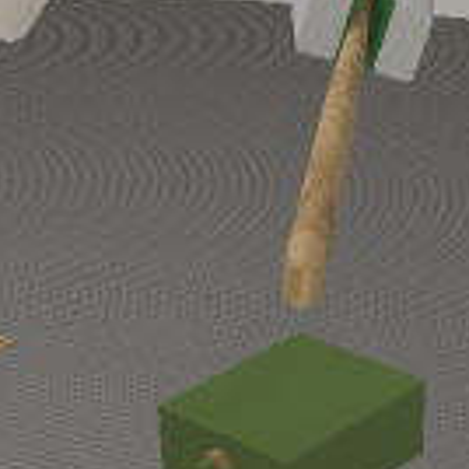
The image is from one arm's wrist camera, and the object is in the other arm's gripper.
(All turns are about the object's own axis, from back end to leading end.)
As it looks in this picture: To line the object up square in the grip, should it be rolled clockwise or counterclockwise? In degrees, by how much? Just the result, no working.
clockwise, 11.2°

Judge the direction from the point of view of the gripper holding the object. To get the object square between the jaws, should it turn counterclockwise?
yes

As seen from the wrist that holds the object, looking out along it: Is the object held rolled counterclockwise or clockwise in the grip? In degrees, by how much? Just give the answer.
clockwise, 11.2°

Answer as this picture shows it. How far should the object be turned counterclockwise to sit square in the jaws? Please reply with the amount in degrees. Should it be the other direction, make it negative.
-11.2
